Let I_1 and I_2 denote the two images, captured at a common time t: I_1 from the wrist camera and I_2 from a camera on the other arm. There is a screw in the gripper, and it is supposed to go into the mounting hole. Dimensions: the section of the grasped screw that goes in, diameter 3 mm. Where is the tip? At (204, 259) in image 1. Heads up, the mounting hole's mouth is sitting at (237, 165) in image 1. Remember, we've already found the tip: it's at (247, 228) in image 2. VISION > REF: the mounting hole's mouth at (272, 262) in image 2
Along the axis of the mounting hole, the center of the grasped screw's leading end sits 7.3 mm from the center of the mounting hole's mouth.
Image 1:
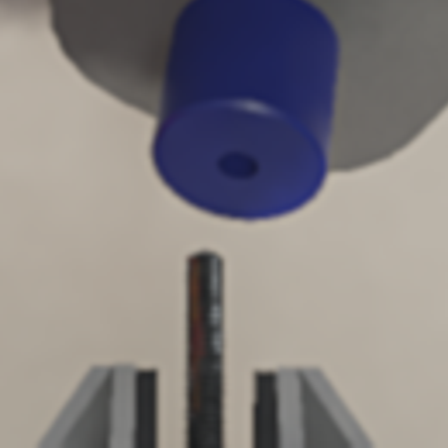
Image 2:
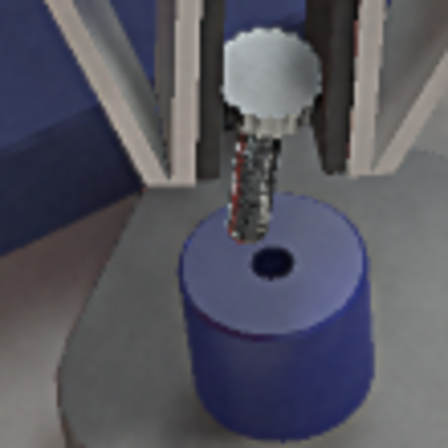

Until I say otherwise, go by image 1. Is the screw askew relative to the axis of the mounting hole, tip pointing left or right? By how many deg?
left, 8.1°

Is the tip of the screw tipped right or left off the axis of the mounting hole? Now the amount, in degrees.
left, 8.1°

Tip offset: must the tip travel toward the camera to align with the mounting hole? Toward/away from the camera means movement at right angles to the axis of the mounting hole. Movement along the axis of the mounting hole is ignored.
yes

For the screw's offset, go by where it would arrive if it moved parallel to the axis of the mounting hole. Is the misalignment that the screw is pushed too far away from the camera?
Yes

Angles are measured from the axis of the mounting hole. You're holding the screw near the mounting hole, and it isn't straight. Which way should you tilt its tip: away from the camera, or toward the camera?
away

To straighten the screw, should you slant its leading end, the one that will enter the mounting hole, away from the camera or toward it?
away
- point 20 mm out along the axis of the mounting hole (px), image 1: (205, 385)
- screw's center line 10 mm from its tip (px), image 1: (205, 384)
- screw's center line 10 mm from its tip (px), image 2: (258, 152)
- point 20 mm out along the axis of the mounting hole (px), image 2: (252, 78)
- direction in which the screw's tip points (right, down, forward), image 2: [-0.16, 0.52, 0.84]
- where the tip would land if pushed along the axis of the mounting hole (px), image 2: (254, 291)
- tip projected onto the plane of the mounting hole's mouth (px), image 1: (216, 184)

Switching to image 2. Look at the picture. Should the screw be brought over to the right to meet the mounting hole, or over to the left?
right

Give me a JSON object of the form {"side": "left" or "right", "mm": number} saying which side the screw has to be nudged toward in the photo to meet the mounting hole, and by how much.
{"side": "right", "mm": 2}
